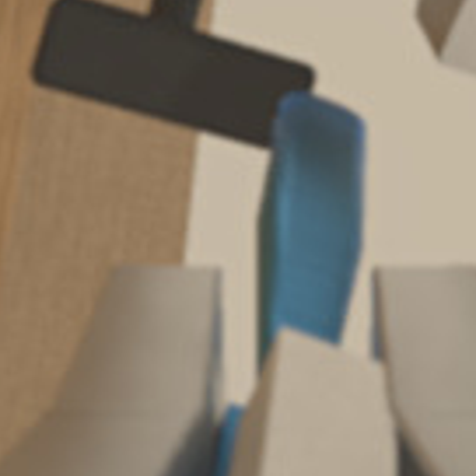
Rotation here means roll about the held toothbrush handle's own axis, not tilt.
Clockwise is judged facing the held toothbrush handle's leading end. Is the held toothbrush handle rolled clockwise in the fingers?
no

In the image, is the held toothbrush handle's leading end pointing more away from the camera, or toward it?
away

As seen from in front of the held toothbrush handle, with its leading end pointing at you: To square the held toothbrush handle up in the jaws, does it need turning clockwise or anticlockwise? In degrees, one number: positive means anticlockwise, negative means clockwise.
-22

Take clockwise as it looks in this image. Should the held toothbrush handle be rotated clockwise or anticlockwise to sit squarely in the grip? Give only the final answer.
anticlockwise

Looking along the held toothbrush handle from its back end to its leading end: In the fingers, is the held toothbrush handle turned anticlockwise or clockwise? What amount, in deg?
22° clockwise
